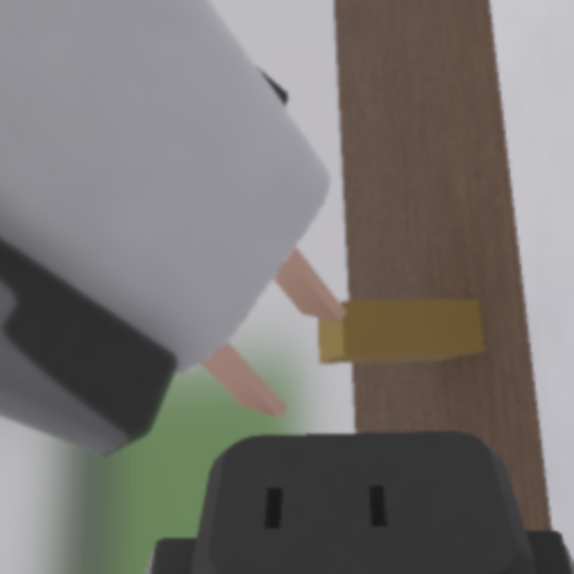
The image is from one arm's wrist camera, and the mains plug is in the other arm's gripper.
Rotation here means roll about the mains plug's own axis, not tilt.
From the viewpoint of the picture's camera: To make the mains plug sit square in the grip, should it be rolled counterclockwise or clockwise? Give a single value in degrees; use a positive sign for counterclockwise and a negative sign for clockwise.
22

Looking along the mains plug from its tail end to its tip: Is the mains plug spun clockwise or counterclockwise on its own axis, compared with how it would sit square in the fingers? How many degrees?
clockwise, 22 degrees

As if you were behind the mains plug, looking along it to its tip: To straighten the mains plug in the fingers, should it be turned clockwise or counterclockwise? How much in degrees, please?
counterclockwise, 22 degrees
